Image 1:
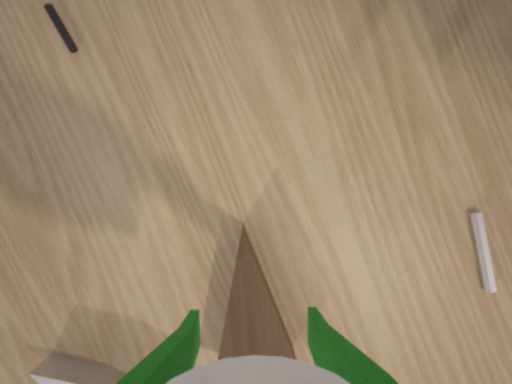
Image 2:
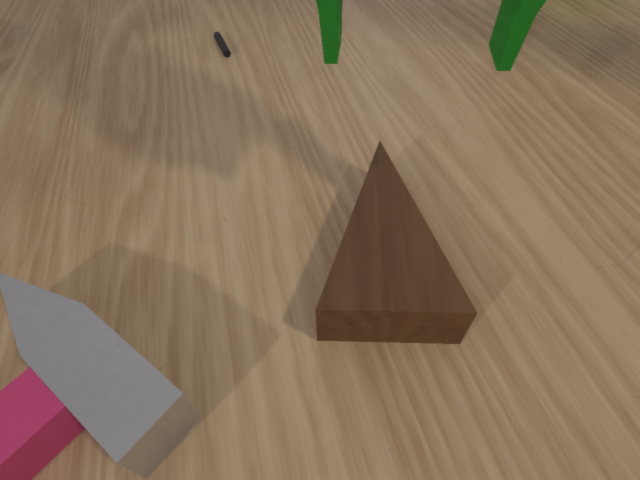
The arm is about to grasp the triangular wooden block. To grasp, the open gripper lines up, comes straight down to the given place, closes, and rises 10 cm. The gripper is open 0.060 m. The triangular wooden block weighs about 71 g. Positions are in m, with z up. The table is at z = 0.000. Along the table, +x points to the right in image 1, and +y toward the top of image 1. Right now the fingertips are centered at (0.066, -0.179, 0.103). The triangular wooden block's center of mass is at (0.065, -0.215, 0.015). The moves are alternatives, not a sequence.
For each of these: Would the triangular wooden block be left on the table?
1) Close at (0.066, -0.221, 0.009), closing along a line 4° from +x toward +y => No.
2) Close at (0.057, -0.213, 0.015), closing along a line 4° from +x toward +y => Yes.
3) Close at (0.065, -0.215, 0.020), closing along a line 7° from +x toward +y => No.
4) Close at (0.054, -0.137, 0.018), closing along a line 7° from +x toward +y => No.
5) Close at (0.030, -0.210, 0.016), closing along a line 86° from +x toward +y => Yes.
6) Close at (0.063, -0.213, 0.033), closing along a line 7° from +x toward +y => Yes.
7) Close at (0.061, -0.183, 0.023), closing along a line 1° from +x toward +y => No.
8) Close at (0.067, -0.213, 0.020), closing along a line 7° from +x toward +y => No.
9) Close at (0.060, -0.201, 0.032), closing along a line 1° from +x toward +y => Yes.
